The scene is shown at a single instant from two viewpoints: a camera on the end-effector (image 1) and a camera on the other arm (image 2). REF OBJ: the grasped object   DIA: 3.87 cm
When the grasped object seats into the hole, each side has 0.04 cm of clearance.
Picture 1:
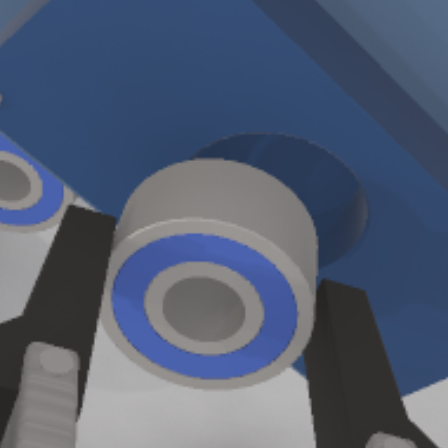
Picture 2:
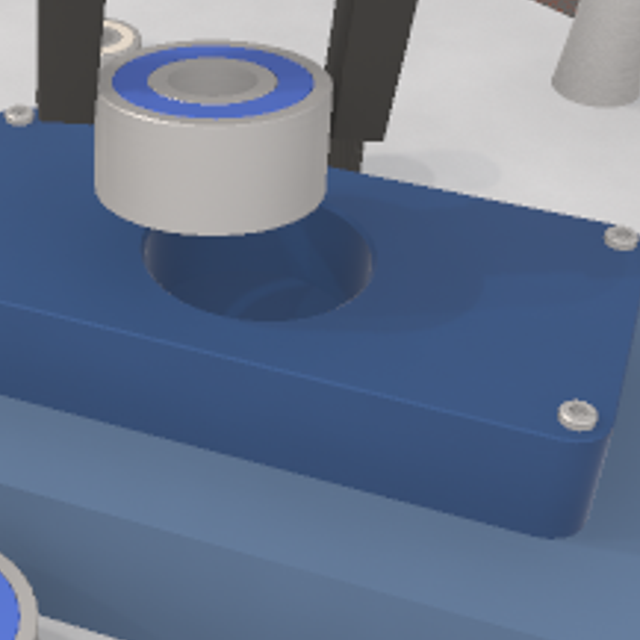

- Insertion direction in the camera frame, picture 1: [0.15, -0.55, 0.82]
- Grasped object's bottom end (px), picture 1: (217, 243)

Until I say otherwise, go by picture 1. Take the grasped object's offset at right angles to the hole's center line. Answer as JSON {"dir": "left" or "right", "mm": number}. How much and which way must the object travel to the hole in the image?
{"dir": "right", "mm": 9.1}

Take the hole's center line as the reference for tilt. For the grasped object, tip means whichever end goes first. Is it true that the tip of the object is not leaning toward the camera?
Yes

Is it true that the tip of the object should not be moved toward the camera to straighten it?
No
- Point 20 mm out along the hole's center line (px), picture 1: (258, 283)

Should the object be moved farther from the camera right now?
Yes
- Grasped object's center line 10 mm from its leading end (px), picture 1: (210, 277)
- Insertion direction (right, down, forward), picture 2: [0.01, 0.77, 0.63]
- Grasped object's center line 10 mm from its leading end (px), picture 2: (211, 129)
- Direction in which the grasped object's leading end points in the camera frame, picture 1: [0.11, -0.44, 0.89]
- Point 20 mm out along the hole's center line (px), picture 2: (266, 151)
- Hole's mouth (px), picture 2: (258, 249)
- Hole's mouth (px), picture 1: (270, 210)
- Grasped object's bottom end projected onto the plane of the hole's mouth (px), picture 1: (229, 195)
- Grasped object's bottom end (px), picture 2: (209, 184)
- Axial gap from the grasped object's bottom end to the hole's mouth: 13.9 mm
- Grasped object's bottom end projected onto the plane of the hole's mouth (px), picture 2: (205, 252)
